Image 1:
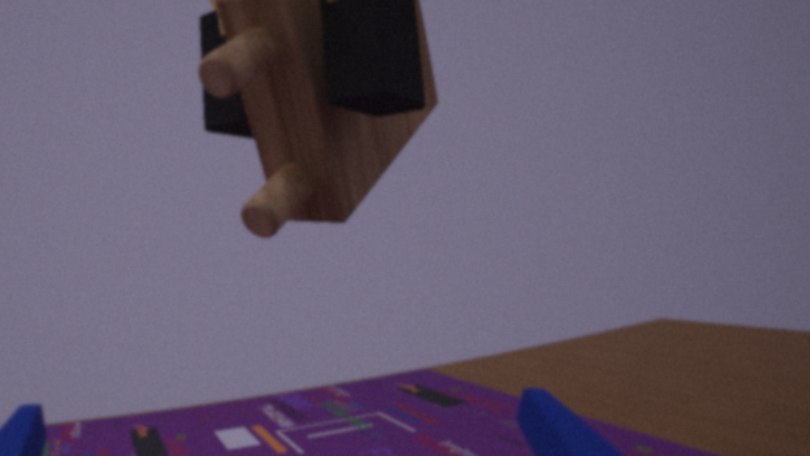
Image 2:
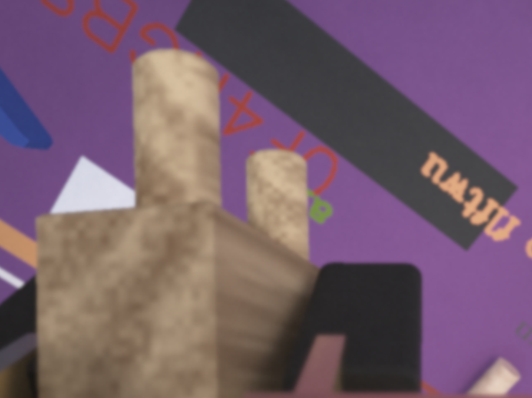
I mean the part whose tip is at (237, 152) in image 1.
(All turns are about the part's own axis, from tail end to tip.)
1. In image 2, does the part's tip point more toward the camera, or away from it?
away
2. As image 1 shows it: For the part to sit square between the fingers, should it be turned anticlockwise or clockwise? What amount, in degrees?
anticlockwise, 9°
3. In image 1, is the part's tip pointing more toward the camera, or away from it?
toward
